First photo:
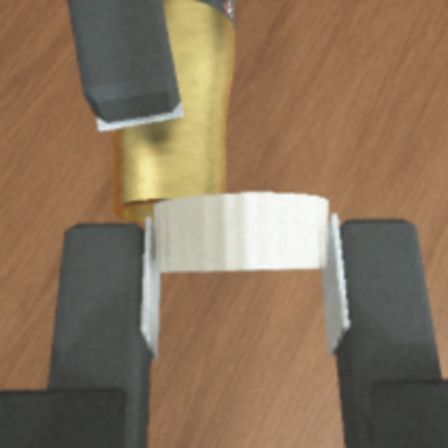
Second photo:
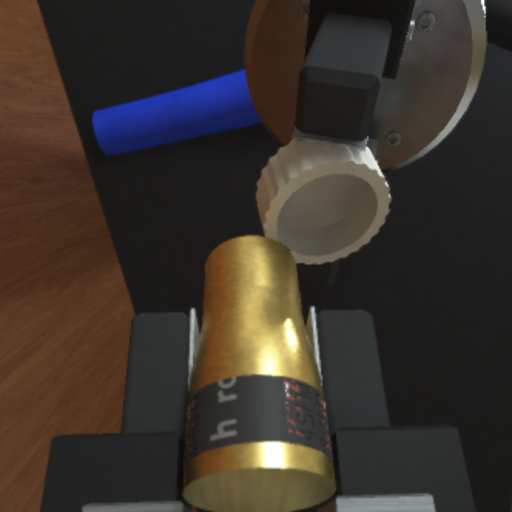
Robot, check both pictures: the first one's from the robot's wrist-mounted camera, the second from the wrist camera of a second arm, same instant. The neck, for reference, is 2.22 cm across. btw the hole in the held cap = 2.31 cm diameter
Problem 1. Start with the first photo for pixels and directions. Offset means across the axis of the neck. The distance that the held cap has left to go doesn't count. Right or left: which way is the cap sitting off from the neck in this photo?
right

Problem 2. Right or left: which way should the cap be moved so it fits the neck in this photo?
left

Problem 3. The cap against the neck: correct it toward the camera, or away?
away

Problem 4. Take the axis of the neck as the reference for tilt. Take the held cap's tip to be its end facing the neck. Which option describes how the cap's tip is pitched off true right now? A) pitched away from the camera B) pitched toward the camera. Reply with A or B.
B

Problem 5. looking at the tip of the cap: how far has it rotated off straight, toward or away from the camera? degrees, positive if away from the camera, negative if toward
-7°
